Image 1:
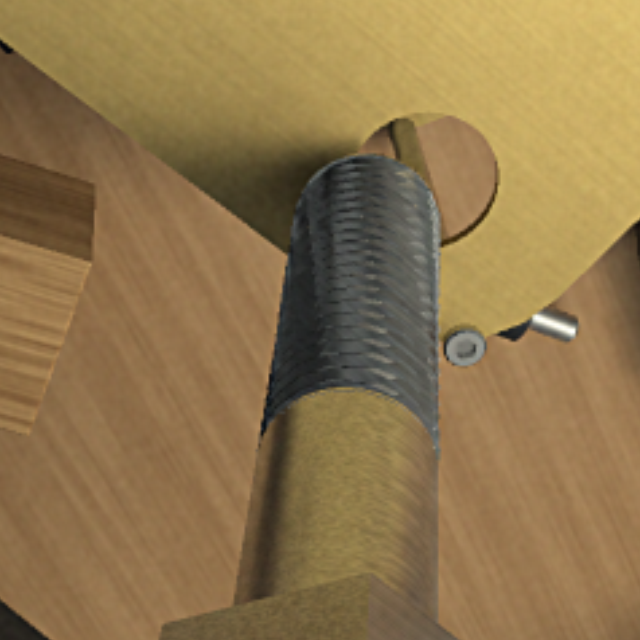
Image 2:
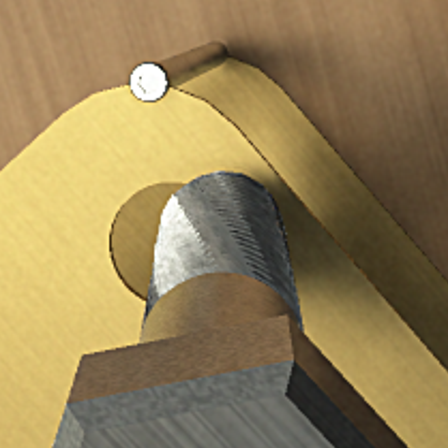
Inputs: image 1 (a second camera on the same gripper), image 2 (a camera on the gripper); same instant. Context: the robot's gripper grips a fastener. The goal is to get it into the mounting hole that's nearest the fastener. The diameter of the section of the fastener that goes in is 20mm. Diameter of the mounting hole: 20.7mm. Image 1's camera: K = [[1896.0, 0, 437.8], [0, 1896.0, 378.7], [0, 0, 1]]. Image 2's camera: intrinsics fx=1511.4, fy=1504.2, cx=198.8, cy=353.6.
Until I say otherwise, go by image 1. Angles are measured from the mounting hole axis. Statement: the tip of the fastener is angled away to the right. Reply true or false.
true
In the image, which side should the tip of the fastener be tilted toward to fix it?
Left
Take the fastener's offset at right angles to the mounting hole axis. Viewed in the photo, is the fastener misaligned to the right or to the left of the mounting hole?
Left
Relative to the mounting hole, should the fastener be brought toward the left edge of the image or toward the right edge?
It should be brought toward the right edge.
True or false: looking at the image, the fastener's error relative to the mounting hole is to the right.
False
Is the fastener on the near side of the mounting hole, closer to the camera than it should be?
No
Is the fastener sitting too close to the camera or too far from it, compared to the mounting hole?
Too far
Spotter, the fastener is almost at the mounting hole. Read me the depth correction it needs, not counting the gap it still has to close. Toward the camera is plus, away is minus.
+2 mm
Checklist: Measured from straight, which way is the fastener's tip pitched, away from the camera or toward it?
The tip is pitched 4° away from the camera.
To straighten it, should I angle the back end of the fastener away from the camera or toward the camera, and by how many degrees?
Away from the camera, 4 degrees
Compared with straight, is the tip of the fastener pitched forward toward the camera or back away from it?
The tip is pitched back away from the camera.
